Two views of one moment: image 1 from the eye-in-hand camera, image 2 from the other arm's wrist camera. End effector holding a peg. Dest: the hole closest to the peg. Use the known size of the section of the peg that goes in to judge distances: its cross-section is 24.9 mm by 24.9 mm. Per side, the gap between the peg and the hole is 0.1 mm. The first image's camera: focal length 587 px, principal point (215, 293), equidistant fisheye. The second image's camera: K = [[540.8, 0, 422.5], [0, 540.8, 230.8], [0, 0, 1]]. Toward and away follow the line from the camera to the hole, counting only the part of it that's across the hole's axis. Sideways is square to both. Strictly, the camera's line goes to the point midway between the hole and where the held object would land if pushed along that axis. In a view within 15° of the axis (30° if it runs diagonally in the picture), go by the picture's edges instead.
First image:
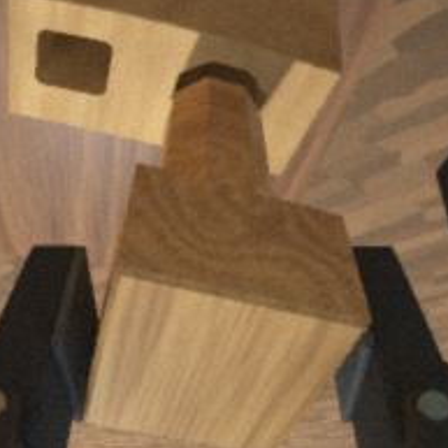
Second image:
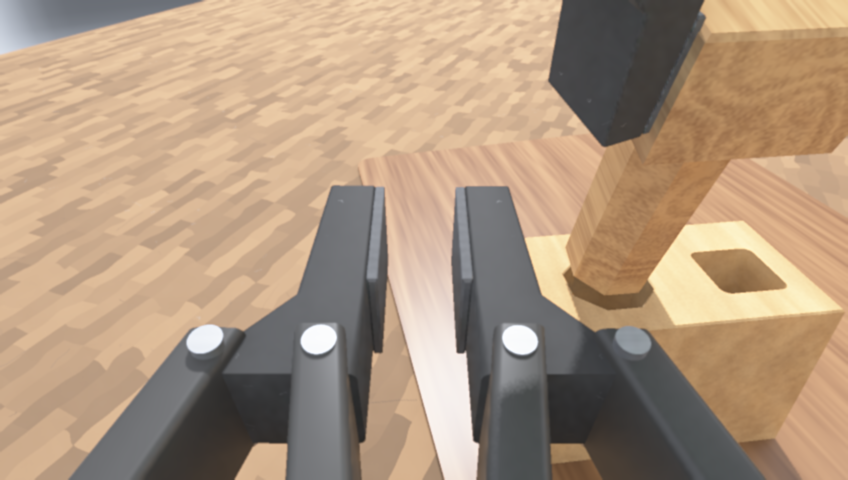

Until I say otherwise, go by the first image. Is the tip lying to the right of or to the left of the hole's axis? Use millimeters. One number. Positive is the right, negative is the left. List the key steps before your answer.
Tip at (213, 118), hole at (217, 98)
Gap along the axis ≈ 5.8 mm
Pushed straight in, it lands at (215, 104)
Its miss has a component of 1.7 px to the left
Scale that way ≈ 3.51 px/mm
Offset = 1.7 / 3.51 = 0.5 mm
So: -0.5

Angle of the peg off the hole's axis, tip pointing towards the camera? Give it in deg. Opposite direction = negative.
-20

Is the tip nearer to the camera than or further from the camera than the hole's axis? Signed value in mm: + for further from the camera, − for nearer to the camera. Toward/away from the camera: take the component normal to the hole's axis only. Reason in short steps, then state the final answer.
The first image: tip at (213, 118), hole at (217, 98)
The second image: tip at (607, 260), hole at (607, 280)
Let g be the gap along the axis, d the offset away from the first image's camera, and s the offset to the right in the first image
s ≈ -0.5 mm
In the first image it looks 6.0 mm out along the axis: 0.69 g + 0.72 d = 6.0
In the second image it looks -1.3 mm across the axis (right is positive): -0.63 d - 0.78 s = -1.3
Solving: g = 5.9 mm, d = 2.7 mm
So: 2.7
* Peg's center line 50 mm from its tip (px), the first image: (212, 222)
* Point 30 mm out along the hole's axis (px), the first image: (206, 179)
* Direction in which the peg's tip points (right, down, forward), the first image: [0.00, -0.68, 0.73]
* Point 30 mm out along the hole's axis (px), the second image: (626, 196)
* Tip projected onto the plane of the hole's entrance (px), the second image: (604, 275)

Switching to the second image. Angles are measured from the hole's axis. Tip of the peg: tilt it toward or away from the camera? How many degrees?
Toward, 18°

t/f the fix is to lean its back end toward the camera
false
